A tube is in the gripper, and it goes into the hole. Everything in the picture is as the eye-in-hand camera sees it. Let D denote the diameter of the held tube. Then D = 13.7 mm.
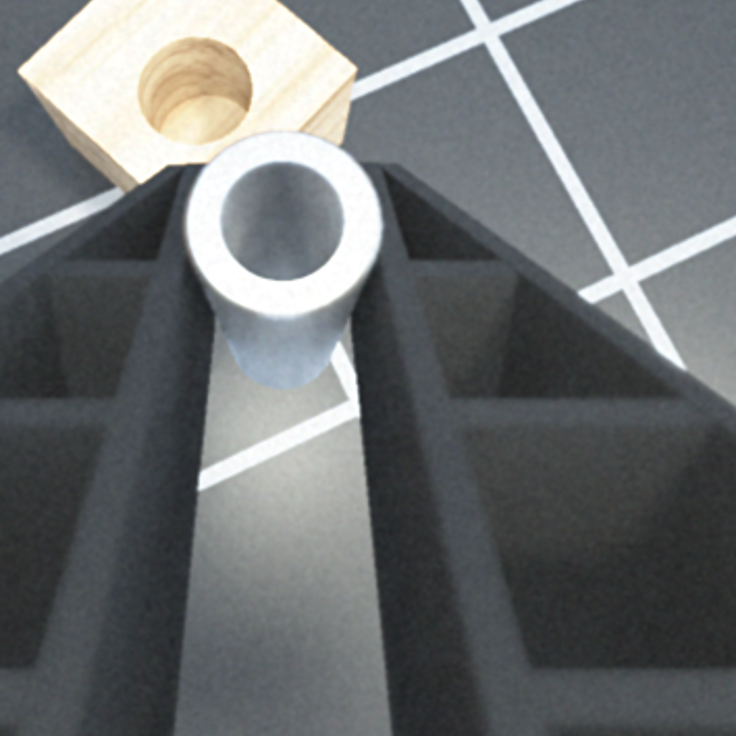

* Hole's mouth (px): (195, 90)
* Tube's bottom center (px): (282, 335)
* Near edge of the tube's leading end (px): (293, 388)
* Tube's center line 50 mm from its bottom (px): (282, 228)
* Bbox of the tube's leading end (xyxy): [230, 284, 335, 388]
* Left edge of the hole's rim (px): (137, 100)
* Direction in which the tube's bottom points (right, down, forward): [0.00, 0.24, 0.97]
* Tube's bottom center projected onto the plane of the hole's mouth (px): (282, 339)
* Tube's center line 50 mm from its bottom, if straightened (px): (283, 248)
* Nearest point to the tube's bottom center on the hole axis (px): (192, 79)
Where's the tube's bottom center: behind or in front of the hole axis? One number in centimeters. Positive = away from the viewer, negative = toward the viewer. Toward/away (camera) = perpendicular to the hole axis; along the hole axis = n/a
-3.7
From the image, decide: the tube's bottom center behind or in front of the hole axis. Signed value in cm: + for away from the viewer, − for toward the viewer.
-3.7
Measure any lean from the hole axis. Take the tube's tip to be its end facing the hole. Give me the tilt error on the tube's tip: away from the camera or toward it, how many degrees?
Toward the camera, 2°
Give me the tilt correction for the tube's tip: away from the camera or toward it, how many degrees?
Away from the camera, 2°
